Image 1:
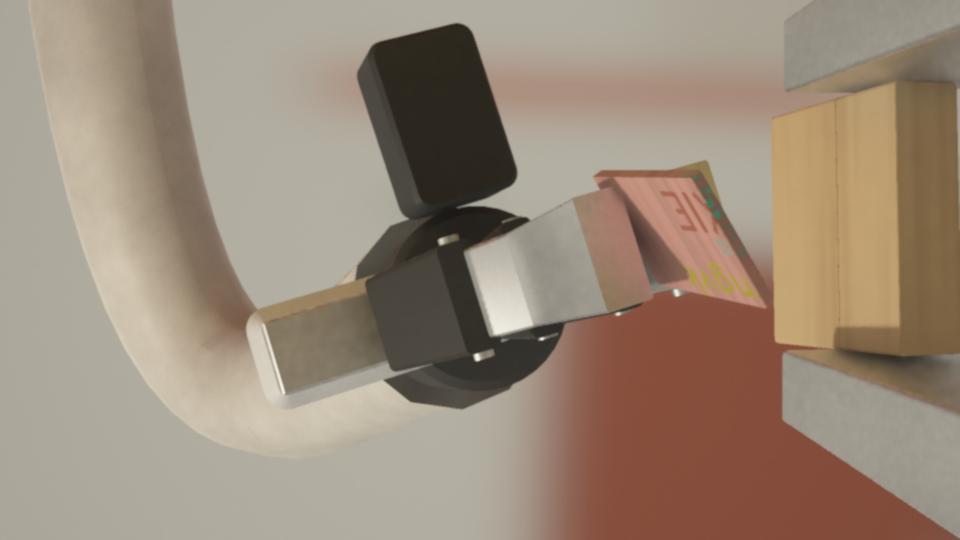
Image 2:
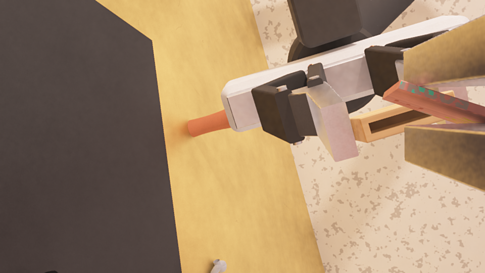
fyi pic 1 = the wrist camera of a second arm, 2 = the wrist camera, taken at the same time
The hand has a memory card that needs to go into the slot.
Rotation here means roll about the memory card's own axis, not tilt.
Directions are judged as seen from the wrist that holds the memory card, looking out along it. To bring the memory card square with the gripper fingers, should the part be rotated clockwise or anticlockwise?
Anticlockwise

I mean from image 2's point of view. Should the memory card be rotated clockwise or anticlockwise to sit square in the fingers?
Anticlockwise

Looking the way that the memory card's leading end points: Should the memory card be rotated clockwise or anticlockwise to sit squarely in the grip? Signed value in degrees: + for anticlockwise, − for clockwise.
20
